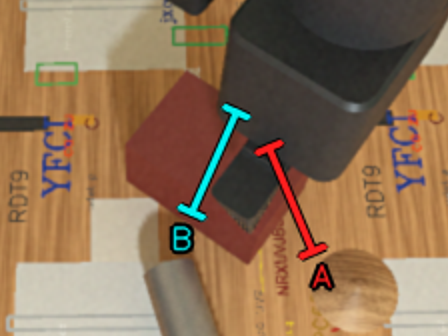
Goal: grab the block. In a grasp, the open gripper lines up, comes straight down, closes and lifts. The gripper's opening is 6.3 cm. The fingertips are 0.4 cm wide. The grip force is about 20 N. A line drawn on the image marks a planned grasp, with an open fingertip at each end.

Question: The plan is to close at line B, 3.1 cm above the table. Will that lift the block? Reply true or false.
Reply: true
